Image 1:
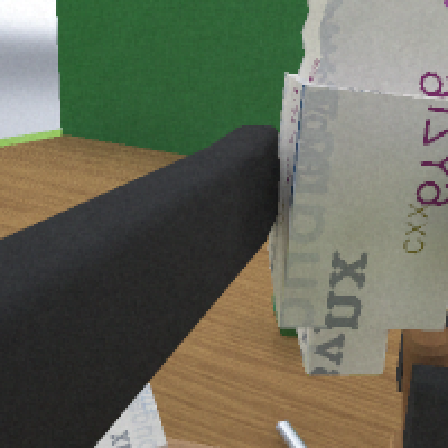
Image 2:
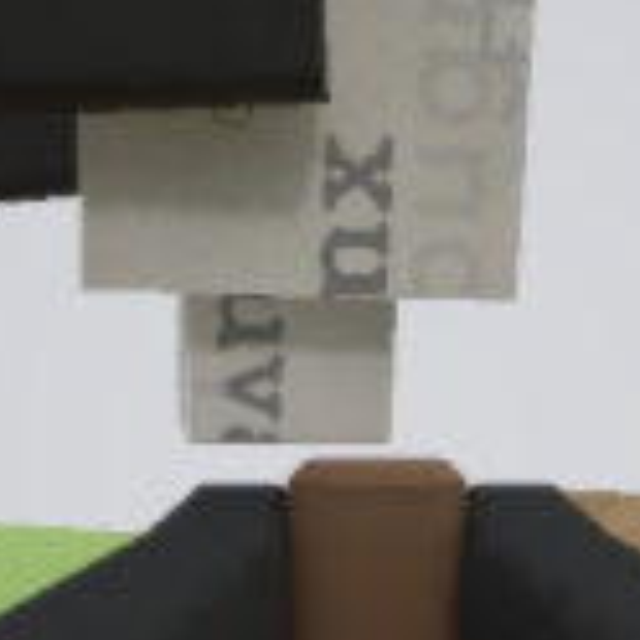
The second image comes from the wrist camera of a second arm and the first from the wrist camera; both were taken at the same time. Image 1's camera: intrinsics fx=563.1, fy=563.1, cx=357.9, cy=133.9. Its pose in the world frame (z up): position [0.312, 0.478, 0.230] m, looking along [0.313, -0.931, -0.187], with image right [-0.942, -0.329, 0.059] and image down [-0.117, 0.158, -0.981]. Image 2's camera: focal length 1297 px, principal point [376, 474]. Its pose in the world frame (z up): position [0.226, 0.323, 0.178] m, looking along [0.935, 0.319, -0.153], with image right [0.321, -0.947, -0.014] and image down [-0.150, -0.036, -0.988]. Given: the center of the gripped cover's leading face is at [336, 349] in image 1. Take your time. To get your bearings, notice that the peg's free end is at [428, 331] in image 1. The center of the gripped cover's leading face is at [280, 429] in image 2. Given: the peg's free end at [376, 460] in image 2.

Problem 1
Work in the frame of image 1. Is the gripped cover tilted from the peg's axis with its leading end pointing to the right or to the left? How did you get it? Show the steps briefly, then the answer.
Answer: Leading end at [336, 349]
50 mm back along its center line: [364, 118]
If it were straight, that would be at [335, 117]
The difference has a component of 28.6 px to the right
At about 4.98 px/mm, that's 28.6 / 4.98 = 5.7 mm
Its tail end leans asin(5.7 / 50) = 7° that way, so its leading end points to the left
=> left
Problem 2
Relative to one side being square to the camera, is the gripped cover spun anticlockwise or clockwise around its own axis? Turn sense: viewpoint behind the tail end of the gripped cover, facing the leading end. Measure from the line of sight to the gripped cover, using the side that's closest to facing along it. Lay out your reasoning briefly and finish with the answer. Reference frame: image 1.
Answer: Across its leading end, its midline runs from [300, 348] to [372, 349]
Square to the camera, that would run from [300, 344] to [373, 353]
So it's rolled about 13° anticlockwise
=> anticlockwise
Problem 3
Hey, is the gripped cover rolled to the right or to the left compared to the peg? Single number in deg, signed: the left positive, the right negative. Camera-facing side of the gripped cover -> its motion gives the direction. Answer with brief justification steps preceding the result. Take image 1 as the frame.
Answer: Across its leading end, its midline runs from [300, 348] to [372, 349]
Matched to the peg, that would run from [300, 344] to [373, 353]
So it's rolled about 12° to the right
=> -12
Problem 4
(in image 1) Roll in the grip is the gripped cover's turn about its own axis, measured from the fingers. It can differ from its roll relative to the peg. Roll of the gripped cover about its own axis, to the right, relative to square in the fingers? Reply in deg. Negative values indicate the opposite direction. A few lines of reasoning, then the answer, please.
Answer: Across its leading end, its midline runs from [300, 348] to [372, 349]
Square in the fingers, that would run from [300, 344] to [373, 353]
So it's rolled about 12° to the right
=> 12
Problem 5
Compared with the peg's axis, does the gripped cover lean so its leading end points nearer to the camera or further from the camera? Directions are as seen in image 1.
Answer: nearer
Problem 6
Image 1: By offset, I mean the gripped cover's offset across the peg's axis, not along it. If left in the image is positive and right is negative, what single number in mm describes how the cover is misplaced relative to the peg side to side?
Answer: +20.3 mm
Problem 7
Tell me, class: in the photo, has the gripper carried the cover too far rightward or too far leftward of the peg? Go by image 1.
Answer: It has carried it too far leftward.
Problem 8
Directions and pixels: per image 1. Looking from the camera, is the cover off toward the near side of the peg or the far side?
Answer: Near side
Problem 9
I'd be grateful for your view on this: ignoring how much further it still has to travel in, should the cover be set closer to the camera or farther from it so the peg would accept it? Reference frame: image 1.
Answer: farther
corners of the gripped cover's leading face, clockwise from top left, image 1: [295, 325], [362, 326], [384, 375], [305, 376]
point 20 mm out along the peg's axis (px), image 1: [430, 249]
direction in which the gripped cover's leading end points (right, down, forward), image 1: [-0.12, 0.98, 0.13]
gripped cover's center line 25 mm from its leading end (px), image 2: [286, 180]
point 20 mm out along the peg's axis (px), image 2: [376, 227]
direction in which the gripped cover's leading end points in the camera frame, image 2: [-0.04, 0.98, 0.21]
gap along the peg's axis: 1.4 mm
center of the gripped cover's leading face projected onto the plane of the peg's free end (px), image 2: [280, 443]
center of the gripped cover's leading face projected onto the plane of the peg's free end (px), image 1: [336, 355]
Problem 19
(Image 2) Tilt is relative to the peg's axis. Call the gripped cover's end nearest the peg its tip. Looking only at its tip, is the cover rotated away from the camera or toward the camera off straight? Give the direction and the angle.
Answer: Away from the camera, 7°
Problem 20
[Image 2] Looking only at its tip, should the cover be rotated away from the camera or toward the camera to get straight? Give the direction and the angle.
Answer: Toward the camera, 7°
